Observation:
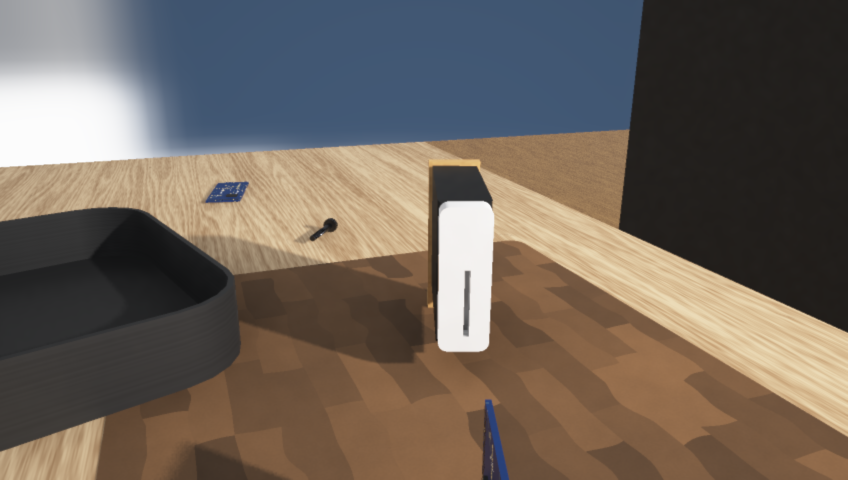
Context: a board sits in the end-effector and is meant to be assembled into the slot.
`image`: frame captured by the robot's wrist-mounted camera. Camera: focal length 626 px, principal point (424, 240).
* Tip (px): (486, 445)
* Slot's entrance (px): (466, 304)
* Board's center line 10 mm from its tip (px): (491, 471)
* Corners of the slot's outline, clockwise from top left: (464, 270), (470, 270), (468, 336), (462, 336)
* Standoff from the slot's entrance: 84.9 mm
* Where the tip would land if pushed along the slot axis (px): (461, 304)
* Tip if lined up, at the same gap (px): (494, 444)
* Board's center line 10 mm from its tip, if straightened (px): (490, 471)
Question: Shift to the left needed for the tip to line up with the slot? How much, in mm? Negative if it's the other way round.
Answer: -2.1
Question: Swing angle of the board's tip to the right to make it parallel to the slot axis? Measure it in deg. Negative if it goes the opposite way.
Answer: 0
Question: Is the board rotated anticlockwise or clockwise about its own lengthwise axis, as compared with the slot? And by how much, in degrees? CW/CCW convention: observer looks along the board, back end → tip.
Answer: 0 deg
